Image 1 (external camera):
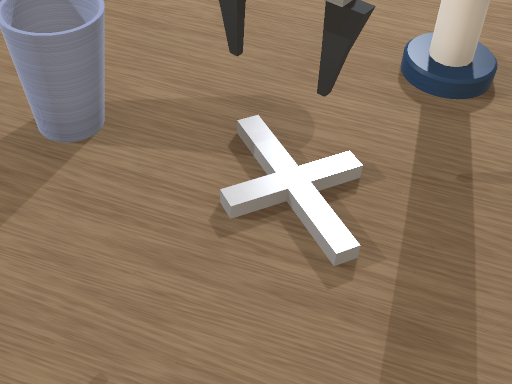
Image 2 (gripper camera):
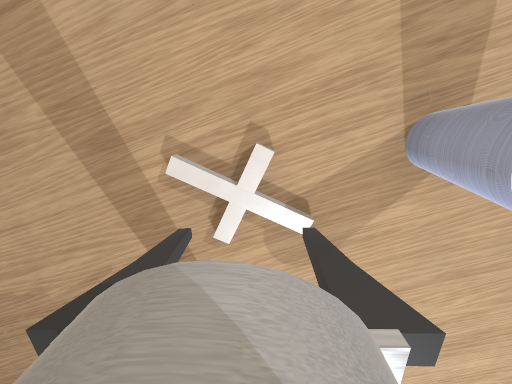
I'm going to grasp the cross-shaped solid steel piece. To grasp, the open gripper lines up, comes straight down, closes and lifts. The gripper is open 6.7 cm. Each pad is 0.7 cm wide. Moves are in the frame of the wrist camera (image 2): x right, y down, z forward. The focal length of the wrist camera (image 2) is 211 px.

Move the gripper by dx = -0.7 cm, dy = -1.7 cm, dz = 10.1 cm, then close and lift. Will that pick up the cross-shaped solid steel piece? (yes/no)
yes

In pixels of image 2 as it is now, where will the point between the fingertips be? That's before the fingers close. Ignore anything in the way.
(243, 198)

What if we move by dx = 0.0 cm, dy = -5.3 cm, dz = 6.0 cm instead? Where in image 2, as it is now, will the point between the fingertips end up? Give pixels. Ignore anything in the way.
(249, 159)

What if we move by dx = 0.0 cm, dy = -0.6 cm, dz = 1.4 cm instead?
(247, 218)
